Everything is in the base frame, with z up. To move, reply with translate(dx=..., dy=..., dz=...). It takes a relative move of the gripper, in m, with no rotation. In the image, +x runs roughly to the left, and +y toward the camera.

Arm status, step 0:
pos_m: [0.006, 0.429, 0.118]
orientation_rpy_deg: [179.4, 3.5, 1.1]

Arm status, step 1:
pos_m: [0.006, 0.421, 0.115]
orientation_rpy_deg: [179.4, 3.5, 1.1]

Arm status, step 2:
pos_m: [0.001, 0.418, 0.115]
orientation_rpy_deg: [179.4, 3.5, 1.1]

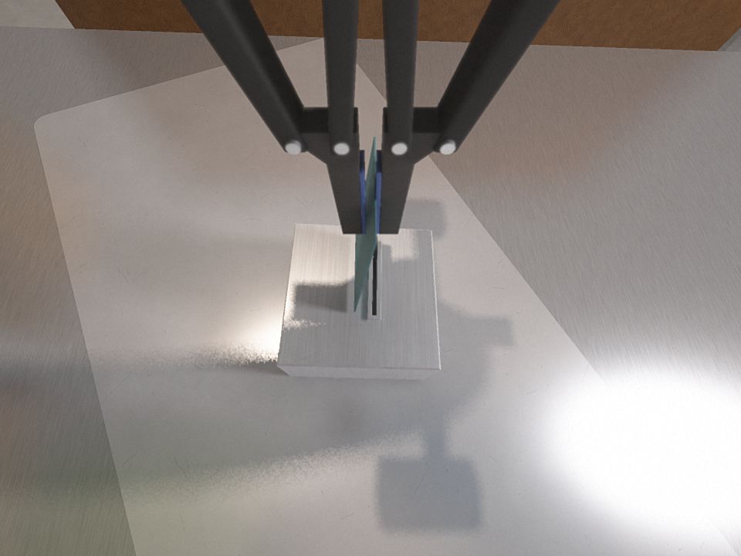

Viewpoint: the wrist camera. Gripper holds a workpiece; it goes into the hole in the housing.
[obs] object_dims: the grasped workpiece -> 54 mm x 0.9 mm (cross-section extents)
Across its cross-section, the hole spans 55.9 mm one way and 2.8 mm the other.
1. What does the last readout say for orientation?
[179.4, 3.5, 1.1]
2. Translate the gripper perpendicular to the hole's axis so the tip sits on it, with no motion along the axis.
translate(dx=-0.013, dy=0.000, dz=0.000)
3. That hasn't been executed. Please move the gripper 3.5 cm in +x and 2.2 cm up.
translate(dx=0.035, dy=0.000, dz=0.022)
